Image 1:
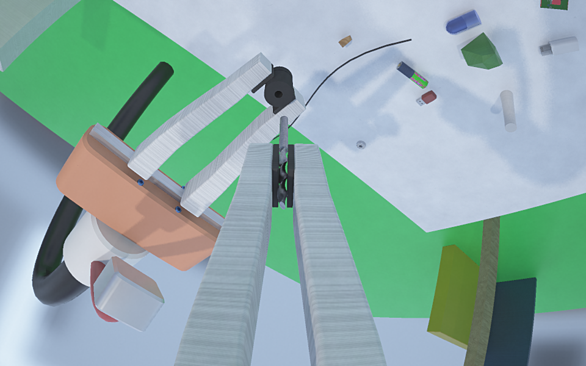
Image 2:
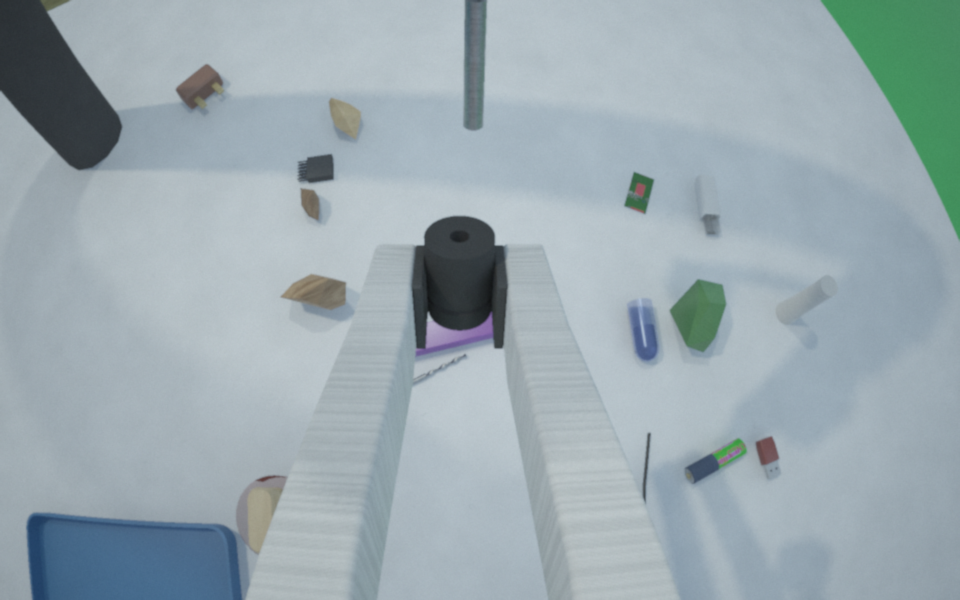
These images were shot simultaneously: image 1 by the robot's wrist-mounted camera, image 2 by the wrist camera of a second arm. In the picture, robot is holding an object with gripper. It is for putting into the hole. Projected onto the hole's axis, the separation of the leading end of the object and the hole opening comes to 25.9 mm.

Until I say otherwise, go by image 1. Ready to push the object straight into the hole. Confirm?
Not yet. Move the object 3.4 mm left. Then slide it straight in.
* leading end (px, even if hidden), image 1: (284, 118)
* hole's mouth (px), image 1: (278, 94)
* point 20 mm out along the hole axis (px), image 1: (277, 111)
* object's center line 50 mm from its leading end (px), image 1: (282, 188)
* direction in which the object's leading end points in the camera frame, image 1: [-0.01, -0.66, 0.75]
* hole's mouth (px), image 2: (459, 236)
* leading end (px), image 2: (473, 127)
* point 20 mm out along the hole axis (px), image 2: (459, 158)
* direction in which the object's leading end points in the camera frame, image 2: [-0.02, 0.71, 0.70]
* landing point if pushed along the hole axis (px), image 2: (471, 230)
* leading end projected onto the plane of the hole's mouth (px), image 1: (284, 95)
